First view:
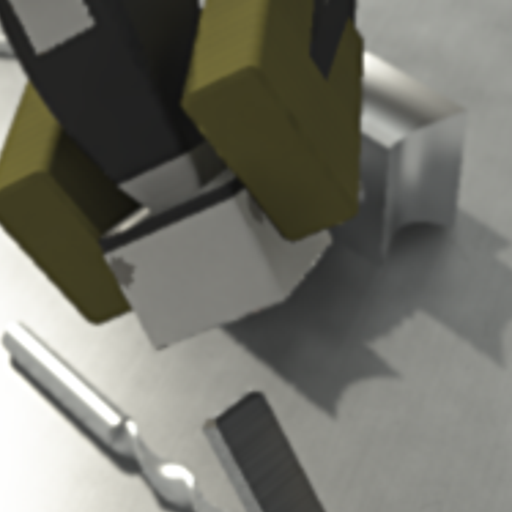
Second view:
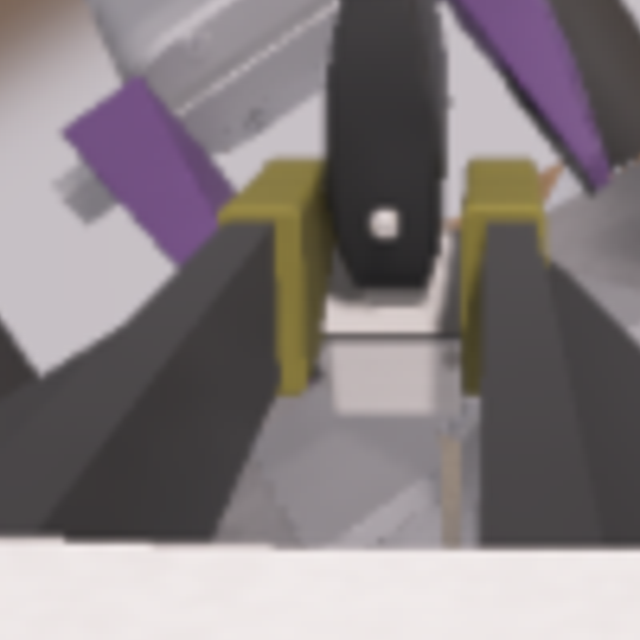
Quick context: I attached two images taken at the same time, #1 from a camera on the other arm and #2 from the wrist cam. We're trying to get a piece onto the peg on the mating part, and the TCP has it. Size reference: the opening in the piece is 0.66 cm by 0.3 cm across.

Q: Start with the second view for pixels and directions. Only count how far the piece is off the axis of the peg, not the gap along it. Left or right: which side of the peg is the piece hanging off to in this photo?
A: left

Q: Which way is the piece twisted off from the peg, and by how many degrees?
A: Counterclockwise, 31°
